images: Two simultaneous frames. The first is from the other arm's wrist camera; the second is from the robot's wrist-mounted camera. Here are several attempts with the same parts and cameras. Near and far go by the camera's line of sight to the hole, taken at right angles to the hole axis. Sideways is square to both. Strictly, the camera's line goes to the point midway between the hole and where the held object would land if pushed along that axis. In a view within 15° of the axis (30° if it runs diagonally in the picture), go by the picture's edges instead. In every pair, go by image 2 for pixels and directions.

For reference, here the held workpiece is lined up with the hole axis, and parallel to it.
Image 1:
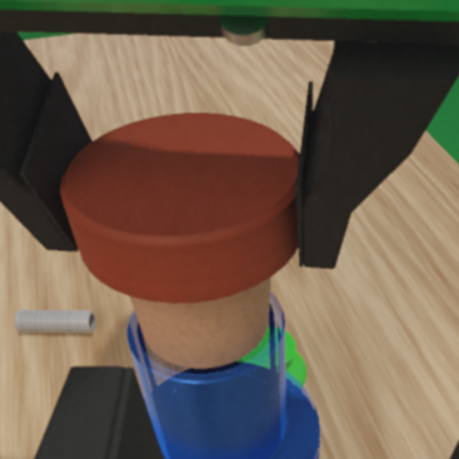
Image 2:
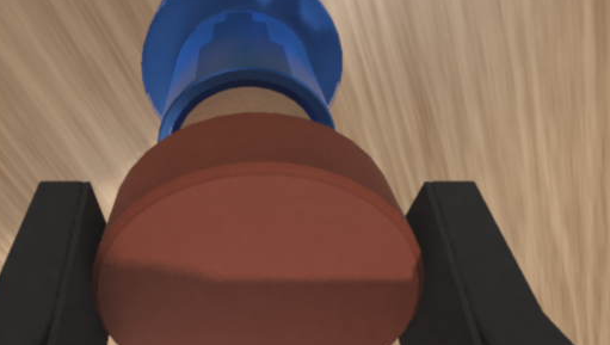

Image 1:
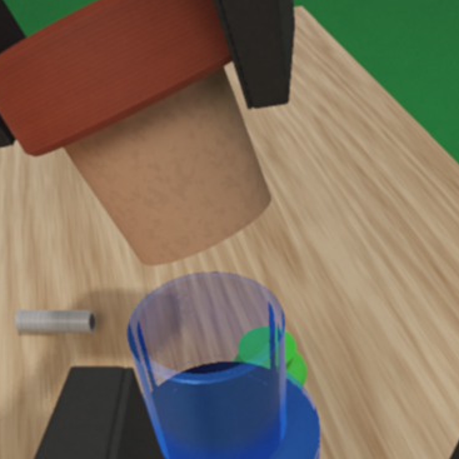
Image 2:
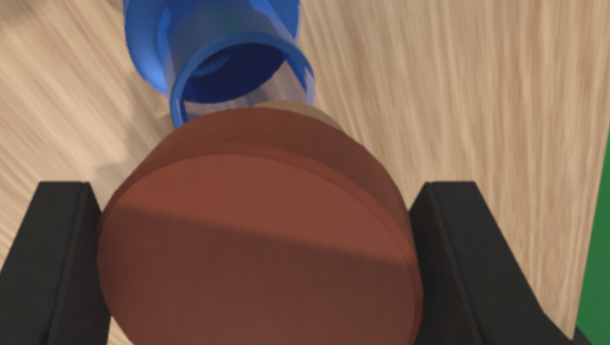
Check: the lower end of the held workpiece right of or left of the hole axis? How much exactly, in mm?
right, 2 mm
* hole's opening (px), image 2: (244, 103)
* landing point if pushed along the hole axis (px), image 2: (254, 101)
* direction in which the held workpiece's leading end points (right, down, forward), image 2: [0.23, -0.44, 0.87]
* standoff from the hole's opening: 25 mm
